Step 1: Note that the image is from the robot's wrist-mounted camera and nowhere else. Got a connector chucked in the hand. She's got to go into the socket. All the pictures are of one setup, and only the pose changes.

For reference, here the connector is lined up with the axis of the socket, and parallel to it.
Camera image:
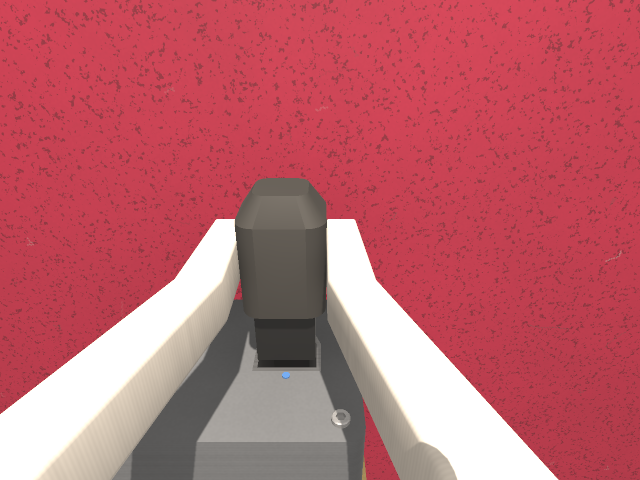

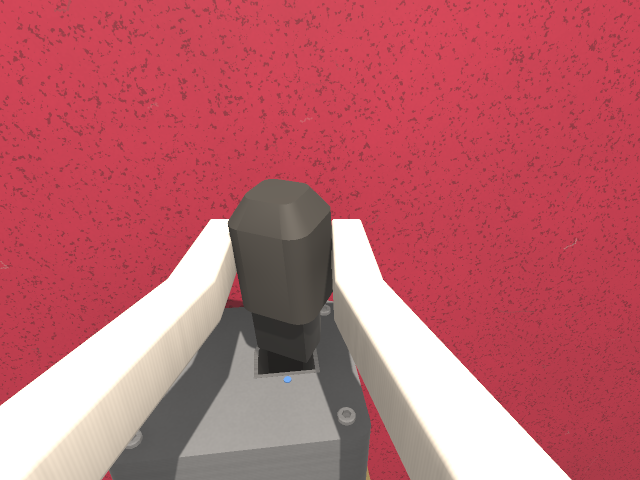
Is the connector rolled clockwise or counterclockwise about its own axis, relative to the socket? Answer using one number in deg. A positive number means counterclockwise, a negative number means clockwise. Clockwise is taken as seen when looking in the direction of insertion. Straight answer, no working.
-32

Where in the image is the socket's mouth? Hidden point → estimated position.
(285, 352)

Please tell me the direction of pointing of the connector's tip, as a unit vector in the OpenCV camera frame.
[0.05, 0.85, 0.53]

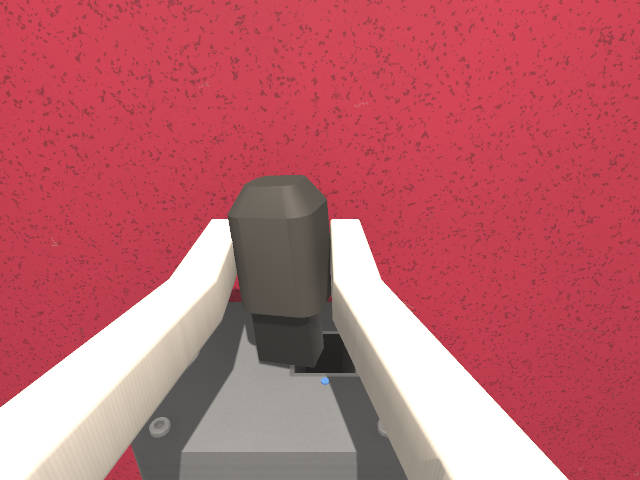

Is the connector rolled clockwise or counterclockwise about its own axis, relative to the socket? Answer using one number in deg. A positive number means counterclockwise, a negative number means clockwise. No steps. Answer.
-17

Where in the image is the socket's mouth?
(324, 352)

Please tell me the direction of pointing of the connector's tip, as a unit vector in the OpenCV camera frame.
[0.08, 0.94, 0.34]

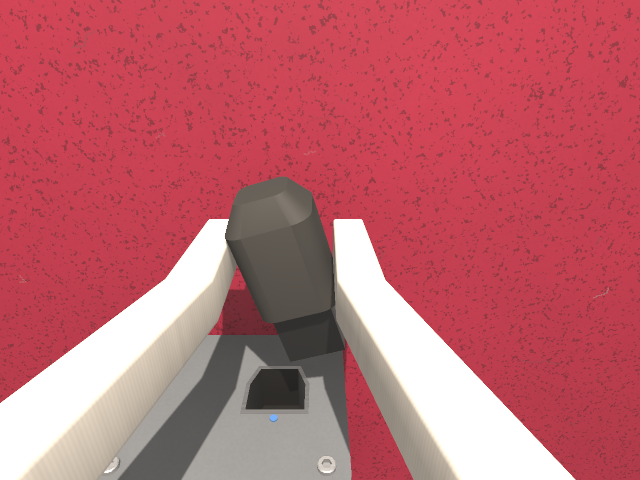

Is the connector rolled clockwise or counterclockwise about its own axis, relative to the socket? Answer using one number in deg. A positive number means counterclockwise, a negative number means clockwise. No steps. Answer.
0

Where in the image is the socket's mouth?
(277, 388)

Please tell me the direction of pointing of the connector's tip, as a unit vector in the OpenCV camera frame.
[0.28, 0.84, 0.46]

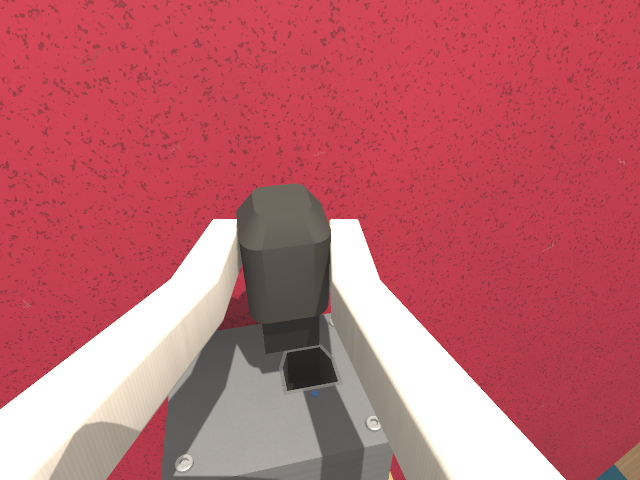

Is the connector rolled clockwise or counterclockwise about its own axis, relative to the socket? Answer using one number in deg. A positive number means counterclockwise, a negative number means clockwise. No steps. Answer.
-1

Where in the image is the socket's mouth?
(308, 367)

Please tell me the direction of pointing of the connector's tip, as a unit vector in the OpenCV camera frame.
[-0.01, 0.77, 0.63]
